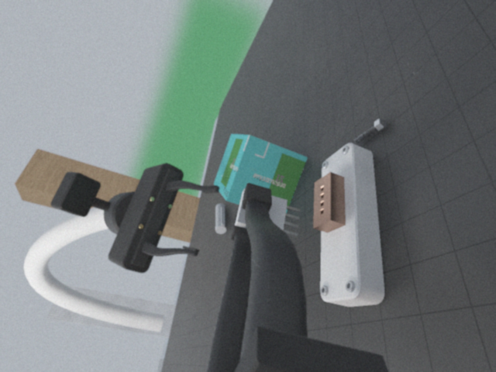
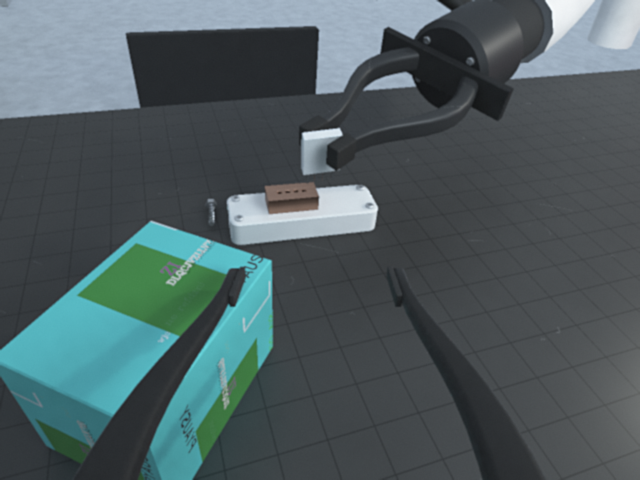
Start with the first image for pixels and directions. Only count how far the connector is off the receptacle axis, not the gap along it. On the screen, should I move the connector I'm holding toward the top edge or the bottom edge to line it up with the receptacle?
top
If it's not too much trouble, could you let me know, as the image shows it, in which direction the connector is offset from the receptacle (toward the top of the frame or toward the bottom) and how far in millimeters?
Toward the bottom of the frame, 17 mm
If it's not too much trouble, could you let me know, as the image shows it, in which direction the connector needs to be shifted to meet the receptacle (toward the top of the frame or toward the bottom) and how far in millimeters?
Toward the top of the frame, 17 mm
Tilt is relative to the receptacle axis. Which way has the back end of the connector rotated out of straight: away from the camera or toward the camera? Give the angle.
Away from the camera, 11°
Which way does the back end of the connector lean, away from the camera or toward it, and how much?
Away from the camera, 11 degrees.
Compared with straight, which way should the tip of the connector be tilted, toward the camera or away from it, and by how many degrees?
Away from the camera, 11°
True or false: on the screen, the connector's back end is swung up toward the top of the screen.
False
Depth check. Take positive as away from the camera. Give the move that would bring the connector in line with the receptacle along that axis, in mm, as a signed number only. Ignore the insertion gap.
+2
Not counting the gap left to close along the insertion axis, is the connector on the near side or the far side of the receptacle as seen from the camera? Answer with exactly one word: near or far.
near
